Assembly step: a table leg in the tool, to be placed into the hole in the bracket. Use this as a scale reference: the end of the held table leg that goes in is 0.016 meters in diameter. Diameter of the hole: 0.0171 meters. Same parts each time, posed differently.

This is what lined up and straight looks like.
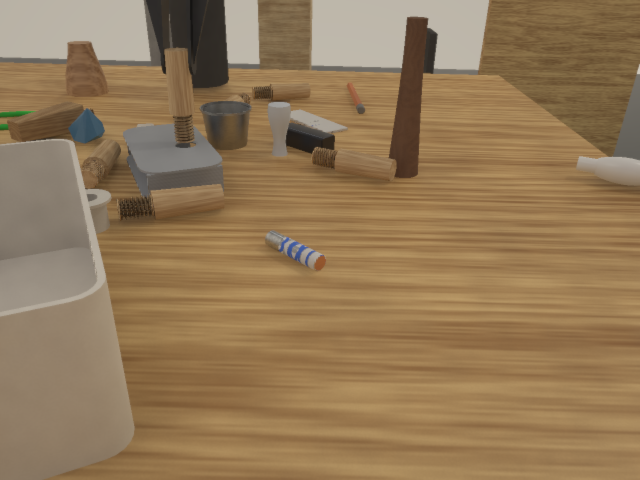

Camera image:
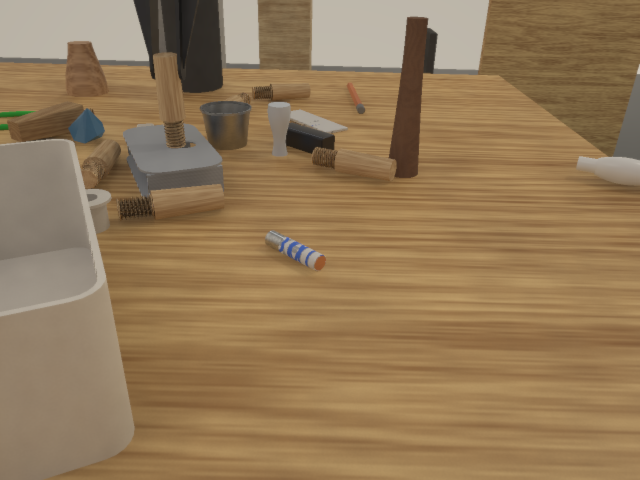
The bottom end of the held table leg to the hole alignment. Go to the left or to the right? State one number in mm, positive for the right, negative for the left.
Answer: +7.3

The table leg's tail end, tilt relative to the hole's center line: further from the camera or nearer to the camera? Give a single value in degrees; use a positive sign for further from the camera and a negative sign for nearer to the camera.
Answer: -2

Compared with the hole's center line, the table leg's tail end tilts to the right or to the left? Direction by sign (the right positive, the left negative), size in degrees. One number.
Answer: -1
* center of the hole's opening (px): (185, 143)
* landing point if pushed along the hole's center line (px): (176, 145)
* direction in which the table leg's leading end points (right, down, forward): [-0.01, 0.86, 0.51]
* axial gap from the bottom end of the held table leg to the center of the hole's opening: 0.5 mm

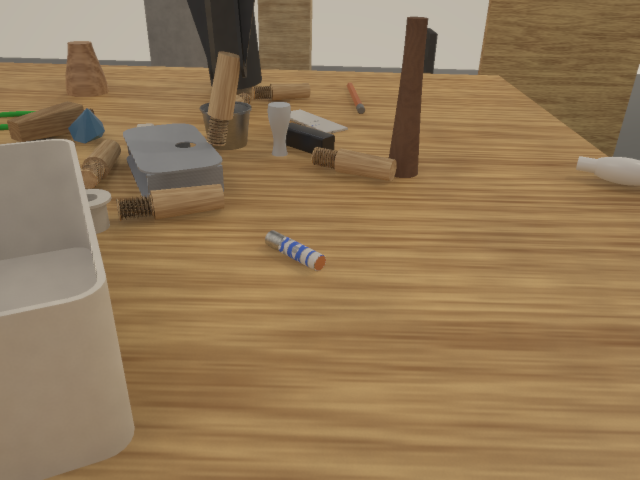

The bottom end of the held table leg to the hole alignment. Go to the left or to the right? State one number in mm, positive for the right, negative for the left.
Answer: -24.4

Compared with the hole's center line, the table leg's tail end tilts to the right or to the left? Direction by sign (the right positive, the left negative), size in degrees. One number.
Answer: +12
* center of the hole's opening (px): (185, 143)
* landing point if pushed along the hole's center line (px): (215, 144)
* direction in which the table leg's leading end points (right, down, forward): [-0.24, 0.87, 0.43]
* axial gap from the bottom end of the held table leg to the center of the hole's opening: 1.7 mm

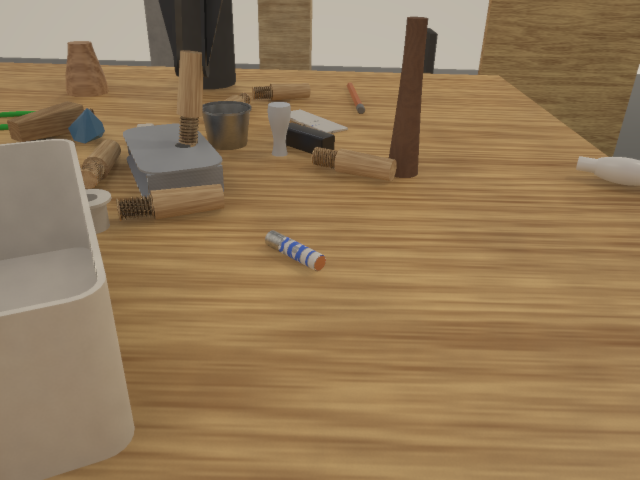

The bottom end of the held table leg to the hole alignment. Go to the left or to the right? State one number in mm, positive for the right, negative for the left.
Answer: -2.4

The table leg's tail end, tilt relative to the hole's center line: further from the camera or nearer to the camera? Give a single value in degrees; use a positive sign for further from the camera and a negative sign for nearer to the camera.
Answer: +4

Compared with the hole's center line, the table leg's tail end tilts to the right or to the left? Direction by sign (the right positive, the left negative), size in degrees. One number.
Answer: +7
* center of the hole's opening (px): (185, 143)
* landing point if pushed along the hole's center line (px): (188, 143)
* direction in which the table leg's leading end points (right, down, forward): [-0.13, 0.91, 0.39]
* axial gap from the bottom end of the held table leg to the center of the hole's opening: 1.2 mm
